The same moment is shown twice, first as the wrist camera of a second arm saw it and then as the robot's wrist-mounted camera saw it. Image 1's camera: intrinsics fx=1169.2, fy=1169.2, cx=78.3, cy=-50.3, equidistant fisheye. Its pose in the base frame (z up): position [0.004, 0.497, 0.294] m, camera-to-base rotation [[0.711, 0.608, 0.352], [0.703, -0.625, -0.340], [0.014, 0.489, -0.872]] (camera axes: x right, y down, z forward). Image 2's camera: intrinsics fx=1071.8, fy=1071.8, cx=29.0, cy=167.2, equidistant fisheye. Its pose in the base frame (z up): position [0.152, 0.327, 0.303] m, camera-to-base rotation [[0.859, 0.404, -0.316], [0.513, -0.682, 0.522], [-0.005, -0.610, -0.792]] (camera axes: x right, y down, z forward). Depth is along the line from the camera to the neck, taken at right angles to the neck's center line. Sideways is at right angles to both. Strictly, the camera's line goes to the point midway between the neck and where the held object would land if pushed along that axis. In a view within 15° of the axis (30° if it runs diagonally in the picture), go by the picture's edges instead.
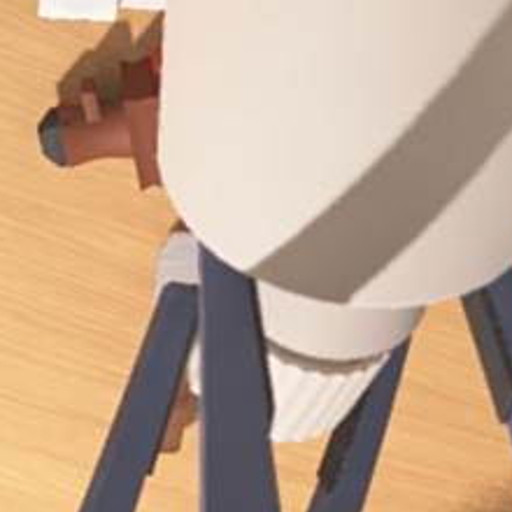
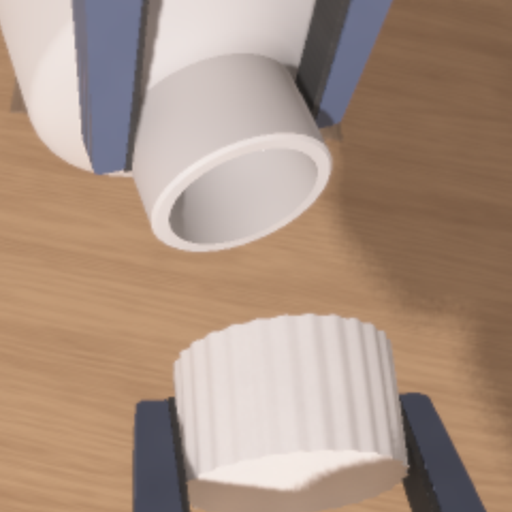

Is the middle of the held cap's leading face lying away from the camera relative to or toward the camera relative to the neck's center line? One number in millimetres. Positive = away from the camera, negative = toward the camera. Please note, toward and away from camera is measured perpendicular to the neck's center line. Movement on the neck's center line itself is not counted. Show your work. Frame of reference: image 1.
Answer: Image 1: leading end at (310, 296), neck at (331, 286)
Image 2: leading end at (282, 361), neck at (244, 198)
Let g be the gap along the axis, d the offset away from image 1's camera, and s the offset to the right in image 1
s ≈ -3.3 mm
In image 1 it looks 2.5 mm out along the axis: 0.69 g - 0.72 d - 0.01 s = 2.5
In image 2 it looks 27.8 mm out along the axis: 0.87 g + 0.49 d + 0.04 s = 27.8
Solving: g = 22.1 mm, d = 17.8 mm
Answer: 17.8
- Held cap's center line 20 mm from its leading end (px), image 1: (271, 359)
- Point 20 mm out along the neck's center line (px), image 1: (314, 363)
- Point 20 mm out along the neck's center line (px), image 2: (288, 302)
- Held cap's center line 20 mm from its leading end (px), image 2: (293, 475)
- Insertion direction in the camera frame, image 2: [-0.24, -0.79, 0.57]
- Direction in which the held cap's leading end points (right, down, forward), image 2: [0.01, -0.83, 0.55]
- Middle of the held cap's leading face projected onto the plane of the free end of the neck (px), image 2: (239, 253)
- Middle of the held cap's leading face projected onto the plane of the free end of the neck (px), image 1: (326, 210)
